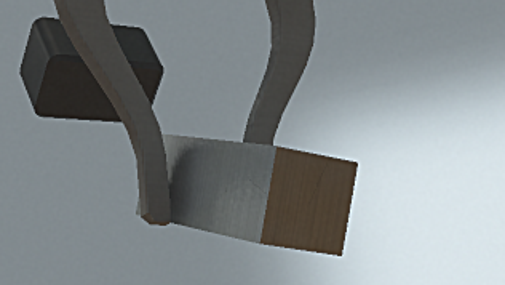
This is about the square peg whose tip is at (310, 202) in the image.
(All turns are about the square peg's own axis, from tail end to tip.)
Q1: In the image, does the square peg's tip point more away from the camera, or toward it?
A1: toward

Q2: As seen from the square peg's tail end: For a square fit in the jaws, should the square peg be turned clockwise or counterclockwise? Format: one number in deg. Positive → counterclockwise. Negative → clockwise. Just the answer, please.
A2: -5.6
